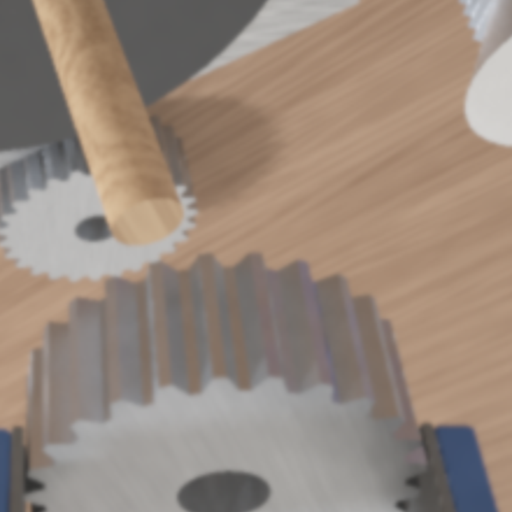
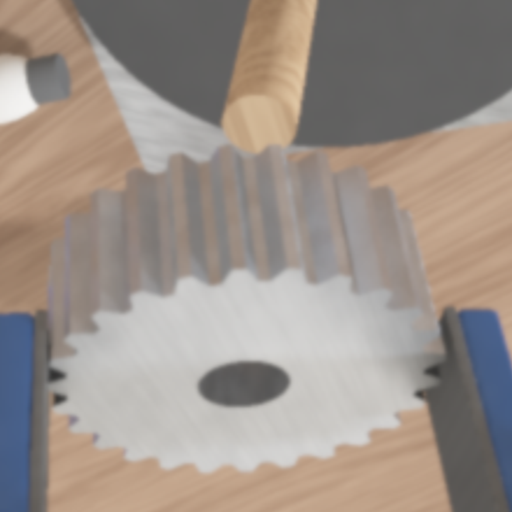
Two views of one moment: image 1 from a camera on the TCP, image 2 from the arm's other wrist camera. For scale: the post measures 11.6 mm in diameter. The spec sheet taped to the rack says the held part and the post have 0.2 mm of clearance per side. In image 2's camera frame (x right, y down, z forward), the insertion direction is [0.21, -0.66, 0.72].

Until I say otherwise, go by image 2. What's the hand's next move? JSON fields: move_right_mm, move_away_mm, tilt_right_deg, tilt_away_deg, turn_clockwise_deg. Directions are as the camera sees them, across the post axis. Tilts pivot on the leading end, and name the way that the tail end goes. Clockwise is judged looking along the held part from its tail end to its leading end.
{"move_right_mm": 0.1, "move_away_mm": -2.5, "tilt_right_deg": -14, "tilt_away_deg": -7, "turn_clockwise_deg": 0}
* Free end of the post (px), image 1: (148, 222)
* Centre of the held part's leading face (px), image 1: (210, 377)
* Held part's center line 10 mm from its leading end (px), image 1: (217, 437)
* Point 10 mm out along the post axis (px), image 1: (167, 275)
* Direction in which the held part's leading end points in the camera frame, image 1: [-0.02, -0.77, 0.63]
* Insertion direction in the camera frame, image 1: [-0.26, -0.83, 0.50]
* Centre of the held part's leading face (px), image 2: (230, 267)
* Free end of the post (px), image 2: (259, 125)
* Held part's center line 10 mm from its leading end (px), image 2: (237, 327)
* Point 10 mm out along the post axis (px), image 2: (251, 165)
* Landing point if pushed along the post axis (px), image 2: (256, 137)
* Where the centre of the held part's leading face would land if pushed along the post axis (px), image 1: (150, 212)

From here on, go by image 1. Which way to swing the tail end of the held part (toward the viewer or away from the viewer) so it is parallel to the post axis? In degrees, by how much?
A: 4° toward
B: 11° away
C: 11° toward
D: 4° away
B

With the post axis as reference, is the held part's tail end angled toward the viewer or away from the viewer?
Toward
